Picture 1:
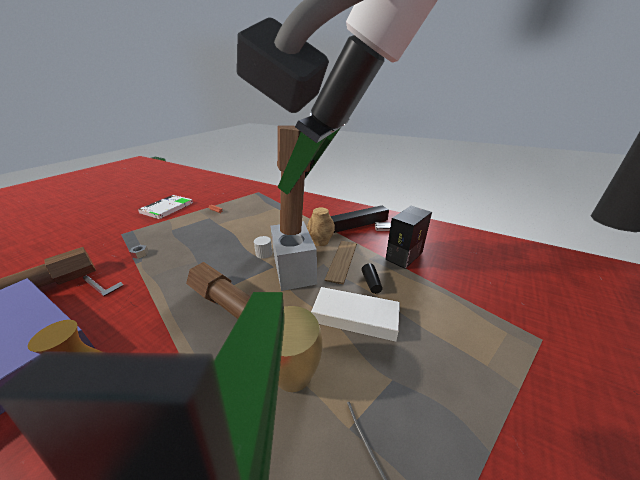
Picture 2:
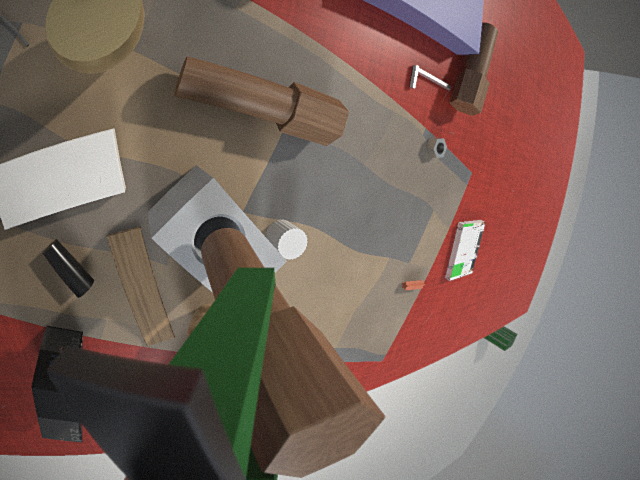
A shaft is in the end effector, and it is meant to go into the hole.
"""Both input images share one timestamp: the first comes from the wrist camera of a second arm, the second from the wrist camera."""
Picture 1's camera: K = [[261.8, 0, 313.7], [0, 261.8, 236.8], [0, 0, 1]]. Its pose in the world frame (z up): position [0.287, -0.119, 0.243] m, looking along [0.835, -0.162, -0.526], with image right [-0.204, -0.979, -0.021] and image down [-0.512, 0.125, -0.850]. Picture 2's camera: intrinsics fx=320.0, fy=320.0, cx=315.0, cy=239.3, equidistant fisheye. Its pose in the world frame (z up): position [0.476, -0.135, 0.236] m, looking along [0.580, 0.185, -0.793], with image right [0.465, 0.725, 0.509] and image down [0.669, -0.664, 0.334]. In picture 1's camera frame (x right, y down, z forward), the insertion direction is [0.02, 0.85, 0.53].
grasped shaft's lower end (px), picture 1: [290, 229]
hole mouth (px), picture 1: [291, 239]
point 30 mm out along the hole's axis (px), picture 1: [289, 216]
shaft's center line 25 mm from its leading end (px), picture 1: [291, 210]
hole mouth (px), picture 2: [219, 241]
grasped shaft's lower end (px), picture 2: [225, 250]
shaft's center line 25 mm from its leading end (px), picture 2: [237, 276]
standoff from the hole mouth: 0.0128 m
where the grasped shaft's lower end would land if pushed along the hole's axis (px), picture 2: [219, 242]
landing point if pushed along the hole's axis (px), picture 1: [291, 239]

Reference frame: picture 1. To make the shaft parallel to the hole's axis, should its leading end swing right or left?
right

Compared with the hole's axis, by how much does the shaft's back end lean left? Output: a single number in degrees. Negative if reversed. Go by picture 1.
-6.1

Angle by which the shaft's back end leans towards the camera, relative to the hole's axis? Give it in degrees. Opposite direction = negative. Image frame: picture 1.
-1.8

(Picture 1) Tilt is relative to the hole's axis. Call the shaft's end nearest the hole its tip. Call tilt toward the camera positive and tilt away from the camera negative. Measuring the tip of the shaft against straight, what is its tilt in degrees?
+1.8°

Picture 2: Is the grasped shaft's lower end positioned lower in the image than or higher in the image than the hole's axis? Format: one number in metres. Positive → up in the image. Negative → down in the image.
-0.0002
